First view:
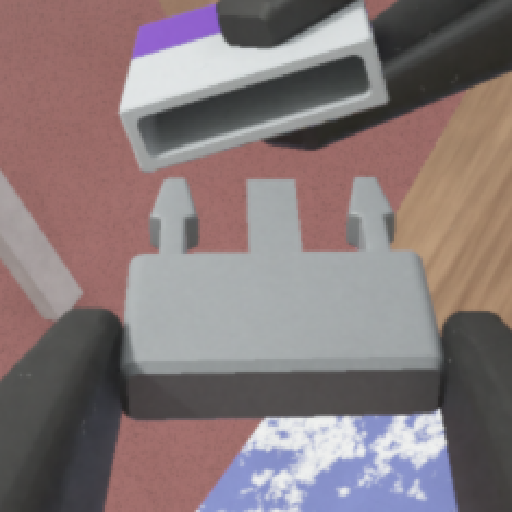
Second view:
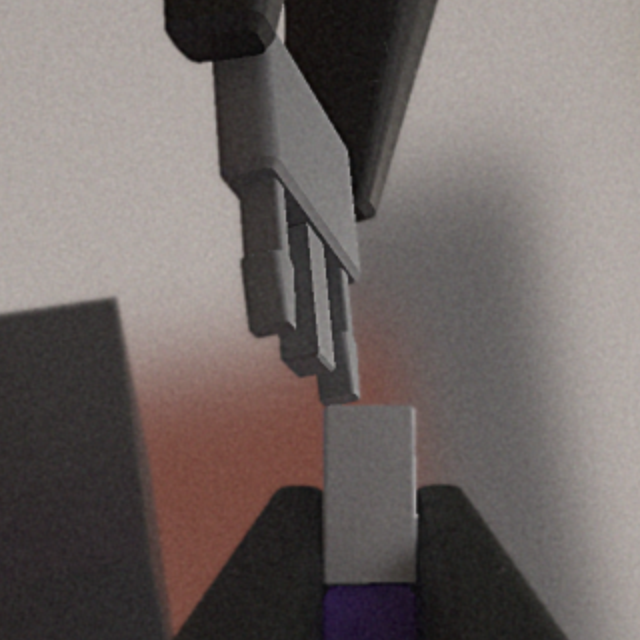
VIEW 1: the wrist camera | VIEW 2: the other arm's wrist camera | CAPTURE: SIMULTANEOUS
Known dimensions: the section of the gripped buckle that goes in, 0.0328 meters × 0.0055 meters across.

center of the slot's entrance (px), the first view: (254, 107)
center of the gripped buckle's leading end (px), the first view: (270, 195)
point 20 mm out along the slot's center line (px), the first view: (253, 163)
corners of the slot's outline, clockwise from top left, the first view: (134, 118), (361, 51), (374, 95), (150, 160)
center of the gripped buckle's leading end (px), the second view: (308, 367)
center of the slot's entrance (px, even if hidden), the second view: (369, 458)
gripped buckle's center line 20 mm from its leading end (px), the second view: (296, 237)
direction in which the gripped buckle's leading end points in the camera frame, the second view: [0.10, 0.94, -0.31]
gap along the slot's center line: 13.0 mm
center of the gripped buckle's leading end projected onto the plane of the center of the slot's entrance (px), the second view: (307, 458)
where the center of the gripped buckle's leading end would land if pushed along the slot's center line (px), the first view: (270, 157)
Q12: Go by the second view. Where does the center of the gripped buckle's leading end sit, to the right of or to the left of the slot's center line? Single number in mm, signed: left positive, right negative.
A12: 8.1
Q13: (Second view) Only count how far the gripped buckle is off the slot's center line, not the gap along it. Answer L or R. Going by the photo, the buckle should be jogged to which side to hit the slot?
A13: R
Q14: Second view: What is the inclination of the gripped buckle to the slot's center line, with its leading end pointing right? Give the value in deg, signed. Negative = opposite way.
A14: 5
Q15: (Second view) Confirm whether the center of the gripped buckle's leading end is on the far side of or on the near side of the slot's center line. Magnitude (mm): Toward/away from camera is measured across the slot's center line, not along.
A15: 0.3 mm to the far side
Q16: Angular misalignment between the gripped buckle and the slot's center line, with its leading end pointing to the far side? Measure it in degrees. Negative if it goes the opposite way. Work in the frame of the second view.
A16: 0
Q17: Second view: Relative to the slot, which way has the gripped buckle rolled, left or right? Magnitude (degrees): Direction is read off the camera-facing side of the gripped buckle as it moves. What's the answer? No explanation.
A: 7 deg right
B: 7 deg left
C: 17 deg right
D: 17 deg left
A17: D
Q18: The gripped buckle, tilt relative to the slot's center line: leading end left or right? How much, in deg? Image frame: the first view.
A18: 1 deg left
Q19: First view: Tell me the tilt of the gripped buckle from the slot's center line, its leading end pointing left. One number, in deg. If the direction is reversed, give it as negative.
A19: 1
